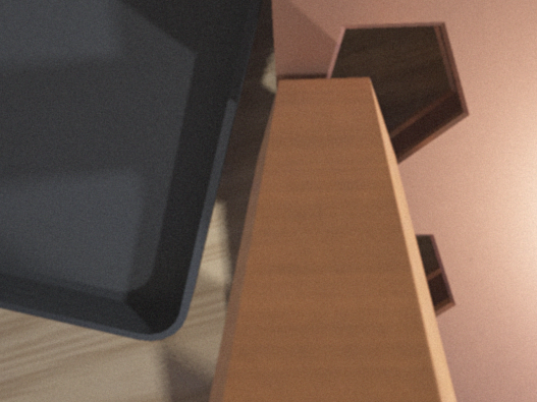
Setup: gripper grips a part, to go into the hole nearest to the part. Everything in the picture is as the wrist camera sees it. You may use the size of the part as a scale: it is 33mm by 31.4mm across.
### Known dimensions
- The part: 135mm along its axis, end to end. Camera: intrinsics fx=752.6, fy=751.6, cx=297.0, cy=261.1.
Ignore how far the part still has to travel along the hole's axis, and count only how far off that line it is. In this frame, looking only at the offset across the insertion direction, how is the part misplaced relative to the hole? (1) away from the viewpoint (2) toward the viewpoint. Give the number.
1
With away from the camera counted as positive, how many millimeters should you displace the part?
-6 mm
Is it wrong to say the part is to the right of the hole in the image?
Yes
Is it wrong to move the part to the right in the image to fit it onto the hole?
No
